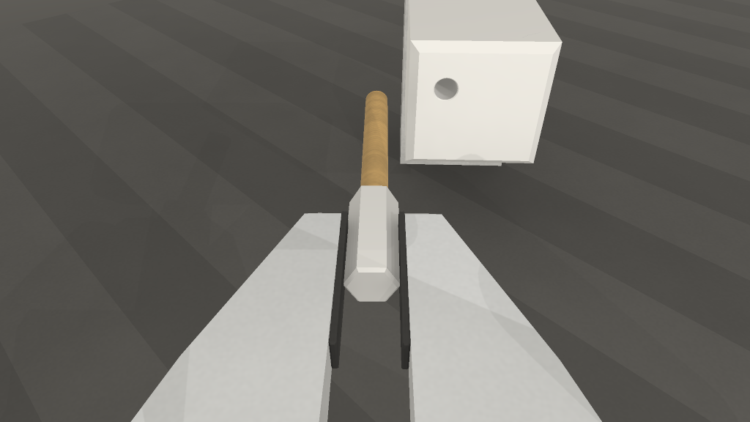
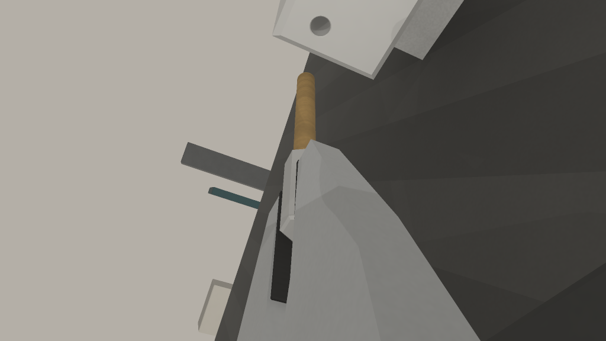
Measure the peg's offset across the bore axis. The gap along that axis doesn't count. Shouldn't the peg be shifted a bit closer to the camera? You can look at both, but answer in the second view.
Yes
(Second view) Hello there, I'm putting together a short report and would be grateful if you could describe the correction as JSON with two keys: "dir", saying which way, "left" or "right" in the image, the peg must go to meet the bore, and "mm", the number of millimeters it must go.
{"dir": "right", "mm": 3.2}
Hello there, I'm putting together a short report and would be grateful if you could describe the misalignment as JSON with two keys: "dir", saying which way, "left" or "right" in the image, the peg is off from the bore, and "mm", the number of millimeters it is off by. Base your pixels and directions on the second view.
{"dir": "left", "mm": 3.2}
